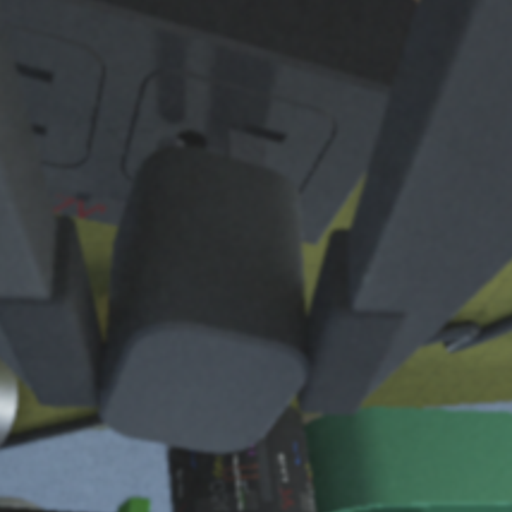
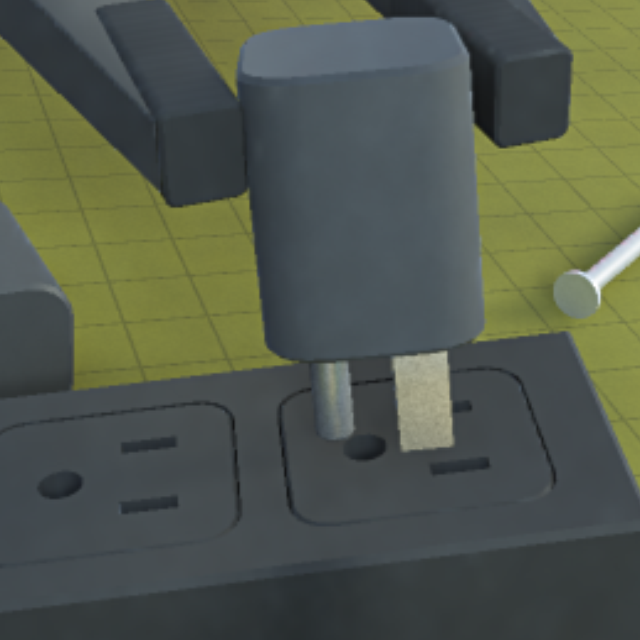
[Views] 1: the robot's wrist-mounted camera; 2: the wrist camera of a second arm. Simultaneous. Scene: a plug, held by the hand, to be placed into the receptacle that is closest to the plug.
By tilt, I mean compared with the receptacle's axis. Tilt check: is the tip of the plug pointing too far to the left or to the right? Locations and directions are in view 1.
left
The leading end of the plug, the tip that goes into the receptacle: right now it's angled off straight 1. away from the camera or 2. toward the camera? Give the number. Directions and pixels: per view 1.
1
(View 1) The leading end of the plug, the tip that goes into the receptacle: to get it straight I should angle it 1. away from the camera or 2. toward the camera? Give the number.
2
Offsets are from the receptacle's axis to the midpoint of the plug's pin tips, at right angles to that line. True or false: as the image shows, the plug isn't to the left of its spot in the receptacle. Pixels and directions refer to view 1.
False
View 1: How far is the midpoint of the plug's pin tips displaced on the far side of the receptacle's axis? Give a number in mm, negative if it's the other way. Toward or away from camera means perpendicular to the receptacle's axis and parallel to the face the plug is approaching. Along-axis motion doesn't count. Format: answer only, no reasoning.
-0.8
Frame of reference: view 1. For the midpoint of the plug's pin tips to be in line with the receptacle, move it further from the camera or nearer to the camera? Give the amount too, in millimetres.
further, 0.8 mm
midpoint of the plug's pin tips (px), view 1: (204, 155)
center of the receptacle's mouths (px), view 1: (224, 150)
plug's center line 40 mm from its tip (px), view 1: (201, 349)
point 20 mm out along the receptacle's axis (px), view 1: (218, 251)
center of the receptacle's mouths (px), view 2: (411, 441)
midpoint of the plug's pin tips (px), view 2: (382, 430)
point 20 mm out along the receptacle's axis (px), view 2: (401, 304)
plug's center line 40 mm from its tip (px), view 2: (355, 118)
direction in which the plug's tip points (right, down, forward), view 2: [0.09, 0.94, 0.34]
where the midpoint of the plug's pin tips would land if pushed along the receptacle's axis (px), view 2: (383, 444)
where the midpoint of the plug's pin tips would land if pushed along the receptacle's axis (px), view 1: (205, 145)
